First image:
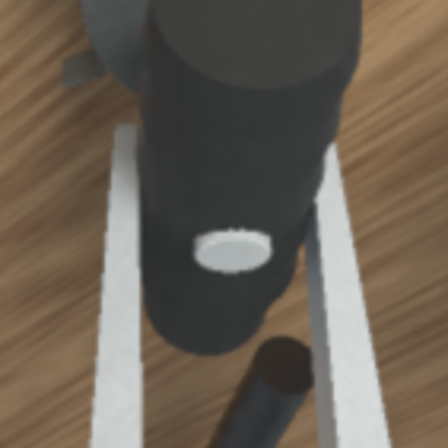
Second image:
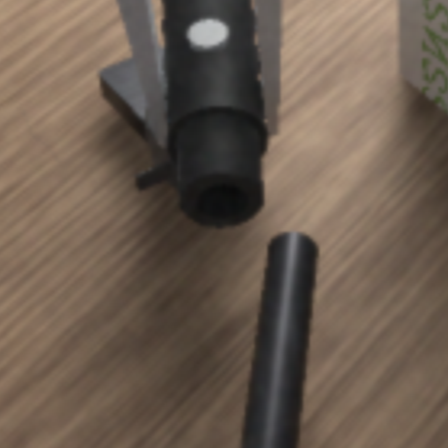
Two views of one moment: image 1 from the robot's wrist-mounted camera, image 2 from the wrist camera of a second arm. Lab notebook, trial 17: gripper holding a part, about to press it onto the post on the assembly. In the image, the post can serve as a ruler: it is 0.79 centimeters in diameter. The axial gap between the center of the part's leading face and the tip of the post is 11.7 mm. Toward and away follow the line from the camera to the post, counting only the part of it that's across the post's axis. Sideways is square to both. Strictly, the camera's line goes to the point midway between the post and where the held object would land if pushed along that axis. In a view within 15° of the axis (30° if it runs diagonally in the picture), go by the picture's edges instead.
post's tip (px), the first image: [287, 364]
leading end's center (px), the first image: [205, 298]
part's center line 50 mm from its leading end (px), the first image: [250, 41]
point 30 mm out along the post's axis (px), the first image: [368, 222]
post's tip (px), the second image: [293, 249]
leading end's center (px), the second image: [222, 201]
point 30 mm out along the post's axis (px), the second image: [308, 128]
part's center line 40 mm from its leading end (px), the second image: [209, 32]
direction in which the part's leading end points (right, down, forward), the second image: [0.13, 0.78, -0.62]
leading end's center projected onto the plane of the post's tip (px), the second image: [213, 252]
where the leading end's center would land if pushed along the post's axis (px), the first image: [182, 350]

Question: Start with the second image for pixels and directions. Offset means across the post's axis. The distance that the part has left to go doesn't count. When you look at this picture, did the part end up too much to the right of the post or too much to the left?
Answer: left

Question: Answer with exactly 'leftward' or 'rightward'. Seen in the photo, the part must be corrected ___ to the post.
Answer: rightward

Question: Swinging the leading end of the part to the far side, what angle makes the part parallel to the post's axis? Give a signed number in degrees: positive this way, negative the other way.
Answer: -6

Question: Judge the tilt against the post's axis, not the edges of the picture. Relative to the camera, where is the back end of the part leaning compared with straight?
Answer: Toward the camera

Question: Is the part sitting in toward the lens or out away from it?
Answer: out

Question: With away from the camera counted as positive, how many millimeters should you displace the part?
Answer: -3 mm

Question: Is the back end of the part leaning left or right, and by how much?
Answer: Left, 11°

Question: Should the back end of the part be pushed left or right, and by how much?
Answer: Right, 11°
